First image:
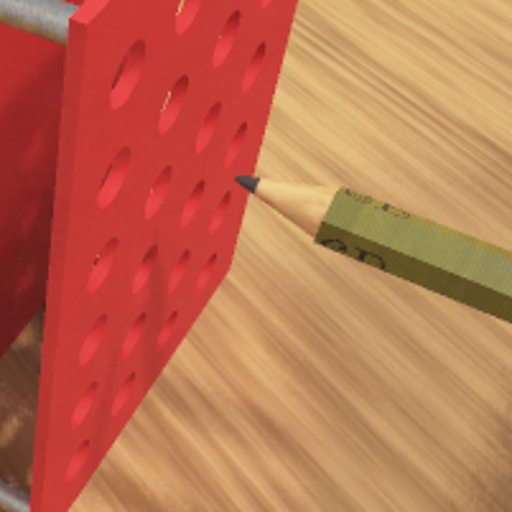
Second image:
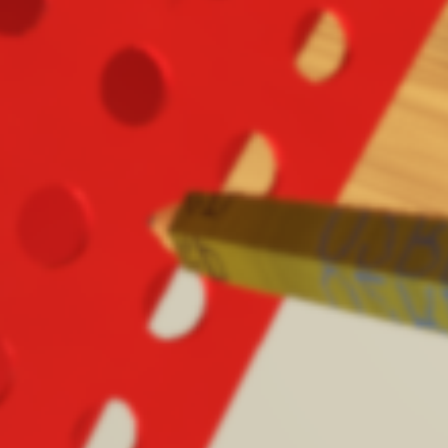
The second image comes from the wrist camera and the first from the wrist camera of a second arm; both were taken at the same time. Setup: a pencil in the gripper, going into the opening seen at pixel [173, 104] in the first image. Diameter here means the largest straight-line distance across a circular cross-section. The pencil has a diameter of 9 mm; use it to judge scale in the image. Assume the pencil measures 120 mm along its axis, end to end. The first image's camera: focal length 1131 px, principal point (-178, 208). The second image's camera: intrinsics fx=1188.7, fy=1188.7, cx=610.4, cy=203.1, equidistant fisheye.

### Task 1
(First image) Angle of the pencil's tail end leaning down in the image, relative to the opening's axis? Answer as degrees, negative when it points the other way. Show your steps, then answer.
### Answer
Leading end at (236, 177)
30 mm back along its center line: (453, 264)
If it were straight, that would be at (454, 262)
The difference has a component of 2.1 px down in the image
At about 7.65 px/mm, that's 2.1 / 7.65 = 0.3 mm
Its tail end leans asin(0.3 / 30) = 1° that way, so its leading end points up in the image
Final answer: 1
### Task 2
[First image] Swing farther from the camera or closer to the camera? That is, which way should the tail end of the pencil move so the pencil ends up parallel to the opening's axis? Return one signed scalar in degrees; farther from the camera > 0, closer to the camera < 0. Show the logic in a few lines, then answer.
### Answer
If it were straight, the pencil would be seen about 79° from end-on
It's seen about 82° from end-on
Its tail end leans 82 - 79 = 3° farther from the camera, so its leading end points closer to the camera
Final answer: -3
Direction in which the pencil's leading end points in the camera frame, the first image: [-0.81, -0.40, 0.44]
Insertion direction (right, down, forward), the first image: [-0.79, -0.39, 0.48]
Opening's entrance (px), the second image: (55, 226)
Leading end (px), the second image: (151, 220)
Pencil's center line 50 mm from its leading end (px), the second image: (438, 271)
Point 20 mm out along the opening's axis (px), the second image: (122, 251)
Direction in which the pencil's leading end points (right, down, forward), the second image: [-0.72, -0.06, 0.69]
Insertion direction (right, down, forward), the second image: [-0.72, -0.11, 0.68]
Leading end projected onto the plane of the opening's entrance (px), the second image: (107, 208)
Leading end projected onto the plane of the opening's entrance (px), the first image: (155, 146)
